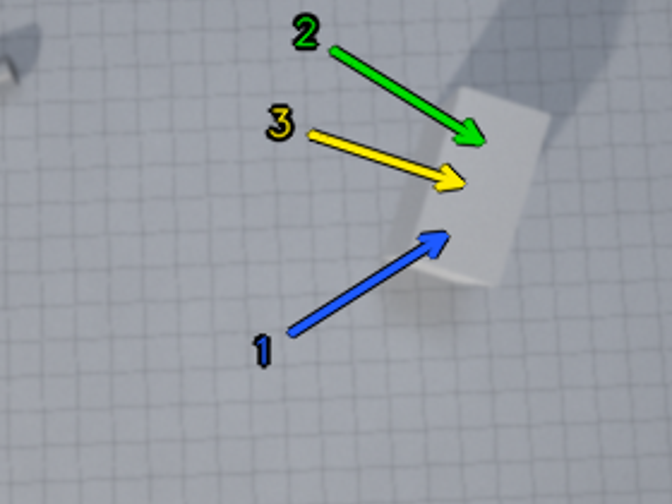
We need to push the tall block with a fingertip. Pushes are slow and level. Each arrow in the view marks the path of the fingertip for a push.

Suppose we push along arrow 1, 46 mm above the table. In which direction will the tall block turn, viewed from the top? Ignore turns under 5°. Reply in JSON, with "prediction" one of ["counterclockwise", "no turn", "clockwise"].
{"prediction": "counterclockwise"}
